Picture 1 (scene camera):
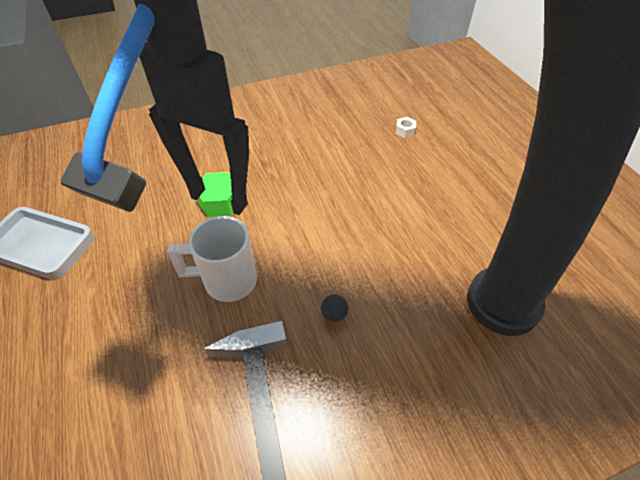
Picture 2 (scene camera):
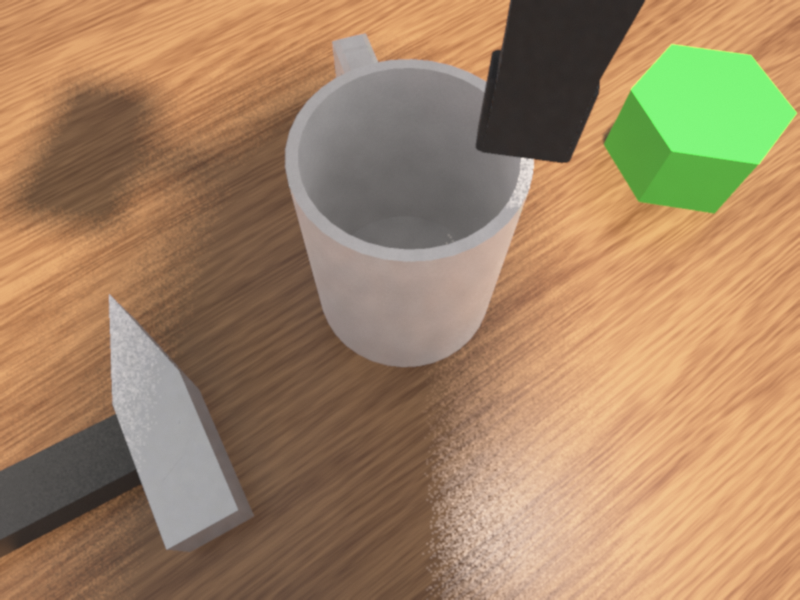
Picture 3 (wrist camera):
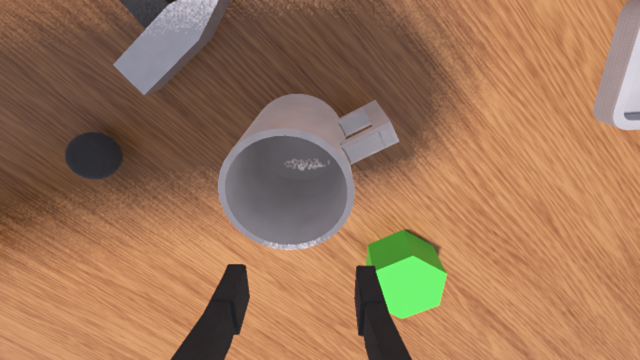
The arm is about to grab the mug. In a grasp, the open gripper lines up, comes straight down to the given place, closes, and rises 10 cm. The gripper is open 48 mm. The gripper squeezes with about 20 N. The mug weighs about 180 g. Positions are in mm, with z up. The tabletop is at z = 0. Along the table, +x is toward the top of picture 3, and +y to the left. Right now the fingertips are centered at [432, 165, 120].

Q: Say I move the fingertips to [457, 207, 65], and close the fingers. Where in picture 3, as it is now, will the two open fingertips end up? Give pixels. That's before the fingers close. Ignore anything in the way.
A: [193, 179] and [276, 179]

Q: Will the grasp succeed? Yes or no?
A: Yes

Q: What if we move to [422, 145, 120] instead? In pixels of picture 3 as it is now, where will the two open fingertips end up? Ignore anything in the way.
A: [295, 299] and [398, 300]

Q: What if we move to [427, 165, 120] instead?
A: [249, 289] and [354, 290]
